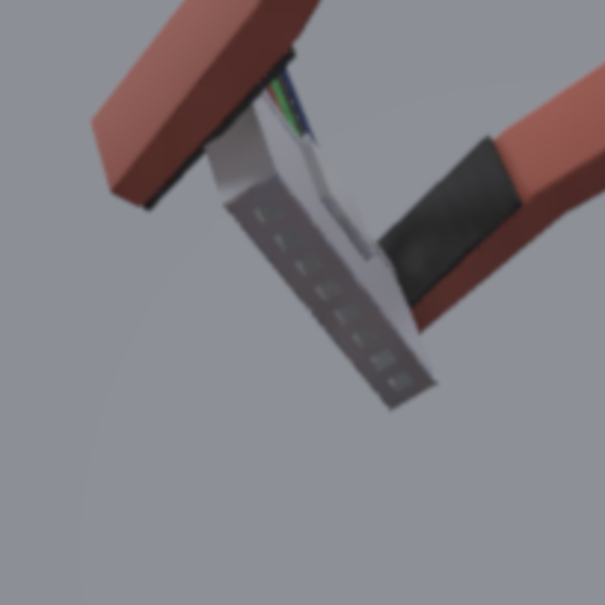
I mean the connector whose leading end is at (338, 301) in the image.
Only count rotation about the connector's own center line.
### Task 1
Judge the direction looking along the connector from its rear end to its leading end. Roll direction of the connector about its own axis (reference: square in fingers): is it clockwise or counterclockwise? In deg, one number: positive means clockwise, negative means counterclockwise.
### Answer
-18

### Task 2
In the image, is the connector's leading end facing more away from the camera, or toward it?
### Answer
Toward
